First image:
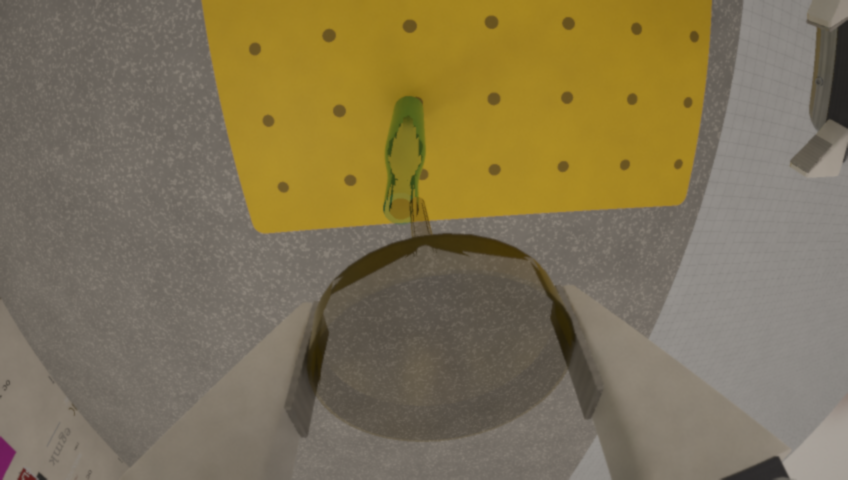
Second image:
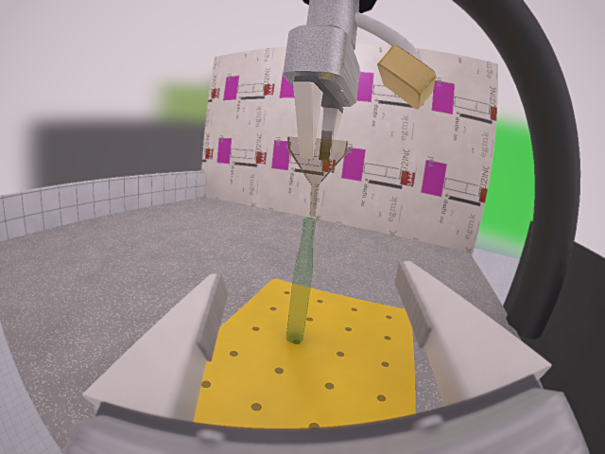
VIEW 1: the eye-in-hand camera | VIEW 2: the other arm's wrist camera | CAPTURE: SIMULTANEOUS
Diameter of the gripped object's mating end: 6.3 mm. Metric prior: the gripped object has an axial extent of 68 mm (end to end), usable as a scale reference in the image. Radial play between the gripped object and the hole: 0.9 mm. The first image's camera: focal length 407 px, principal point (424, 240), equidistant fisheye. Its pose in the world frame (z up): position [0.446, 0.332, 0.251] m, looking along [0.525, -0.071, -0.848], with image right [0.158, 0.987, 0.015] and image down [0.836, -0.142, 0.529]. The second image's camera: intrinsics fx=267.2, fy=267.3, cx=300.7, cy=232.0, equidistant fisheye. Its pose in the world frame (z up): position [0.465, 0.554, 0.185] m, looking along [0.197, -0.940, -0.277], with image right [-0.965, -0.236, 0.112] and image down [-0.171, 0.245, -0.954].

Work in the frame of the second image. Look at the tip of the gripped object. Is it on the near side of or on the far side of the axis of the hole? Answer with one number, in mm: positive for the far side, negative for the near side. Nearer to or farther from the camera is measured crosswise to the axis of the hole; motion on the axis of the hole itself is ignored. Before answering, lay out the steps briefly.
The second image: tip at (312, 215), hole at (309, 218)
The first image: tip at (417, 203), hole at (400, 209)
Let g be the gap along the axis, d the offset away from the second image's camera, and s the offset to the right in the second image
s ≈ 2.0 mm
In the second image it looks 2.6 mm out along the axis: 0.97 g + 0.22 d = 2.6
In the first image it looks 5.1 mm across the axis (right is positive): -0.91 d - 0.41 s = 5.1
Solving: g = 4.2 mm, d = -6.5 mm
Final answer: -6.5
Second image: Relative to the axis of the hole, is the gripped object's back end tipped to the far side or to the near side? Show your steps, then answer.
If it were straight, the gripped object would be seen about 78° from end-on
It's seen about 74° from end-on
Its back end leans 78 - 74 = 4° to the near side, so its tip points to the far side
Final answer: near side
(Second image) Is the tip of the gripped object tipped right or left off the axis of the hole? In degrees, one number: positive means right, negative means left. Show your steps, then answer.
Tip at (312, 215)
50 mm back along its center line: (316, 159)
If it were straight, that would be at (319, 160)
The difference has a component of 2.8 px left
At about 1.16 px/mm, that's 2.8 / 1.16 = 2.4 mm
Its back end leans asin(2.4 / 50) = 3° that way, so its tip points right
Final answer: 3
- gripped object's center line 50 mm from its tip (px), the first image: (434, 311)
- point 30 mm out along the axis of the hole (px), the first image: (397, 260)
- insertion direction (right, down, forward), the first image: [-0.02, -0.53, 0.85]
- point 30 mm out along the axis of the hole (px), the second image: (313, 186)
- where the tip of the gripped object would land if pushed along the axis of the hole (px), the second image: (311, 220)
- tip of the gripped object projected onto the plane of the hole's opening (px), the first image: (417, 198)
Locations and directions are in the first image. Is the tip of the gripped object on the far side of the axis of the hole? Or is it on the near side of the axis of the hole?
near side
